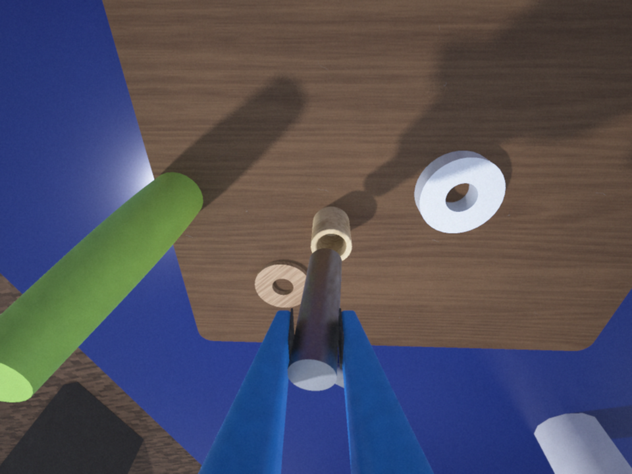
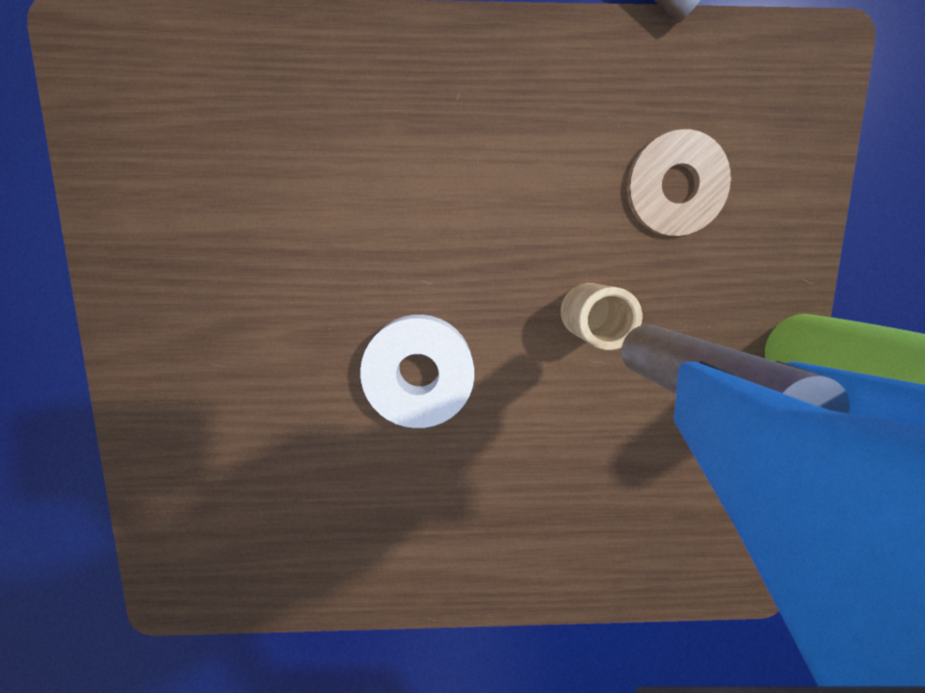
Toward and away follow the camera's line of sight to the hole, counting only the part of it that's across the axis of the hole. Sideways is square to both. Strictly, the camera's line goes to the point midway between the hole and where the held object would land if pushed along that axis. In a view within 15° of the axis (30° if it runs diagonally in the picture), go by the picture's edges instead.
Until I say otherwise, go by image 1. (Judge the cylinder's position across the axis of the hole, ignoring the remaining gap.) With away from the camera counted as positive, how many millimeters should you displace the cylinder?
7.3 mm

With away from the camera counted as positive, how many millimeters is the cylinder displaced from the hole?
-7.3 mm

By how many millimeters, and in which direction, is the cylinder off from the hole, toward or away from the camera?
7.3 mm toward the camera

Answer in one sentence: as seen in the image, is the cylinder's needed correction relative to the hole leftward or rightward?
Its needed correction is rightward.

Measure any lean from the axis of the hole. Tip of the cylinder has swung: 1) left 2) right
2

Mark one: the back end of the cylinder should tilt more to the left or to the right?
right

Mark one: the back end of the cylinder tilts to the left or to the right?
left
